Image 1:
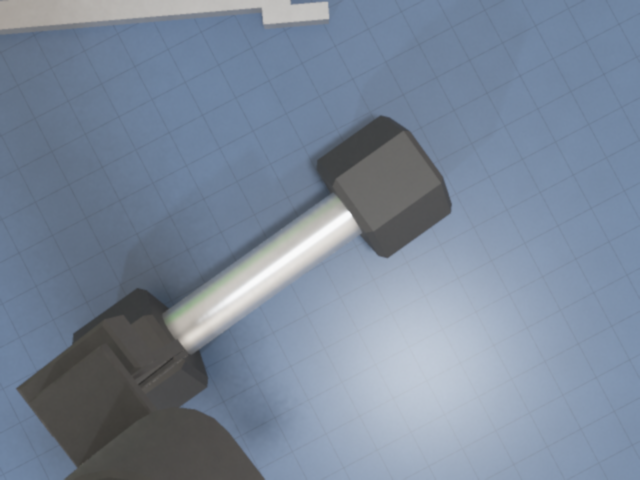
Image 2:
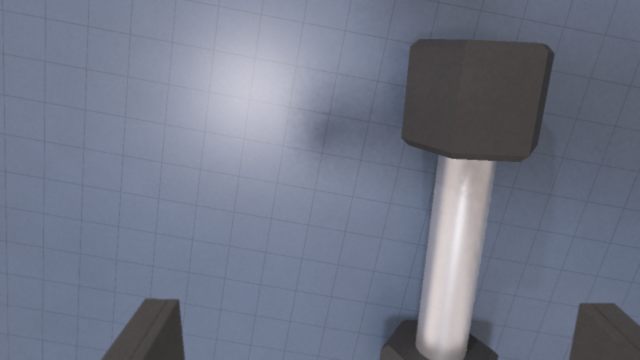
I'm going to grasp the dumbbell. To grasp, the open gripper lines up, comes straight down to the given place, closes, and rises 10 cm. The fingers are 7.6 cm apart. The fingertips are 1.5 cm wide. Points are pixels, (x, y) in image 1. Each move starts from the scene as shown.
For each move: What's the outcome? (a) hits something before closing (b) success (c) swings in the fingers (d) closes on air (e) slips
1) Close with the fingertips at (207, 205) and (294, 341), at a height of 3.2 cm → e
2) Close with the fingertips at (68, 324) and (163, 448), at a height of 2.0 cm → c
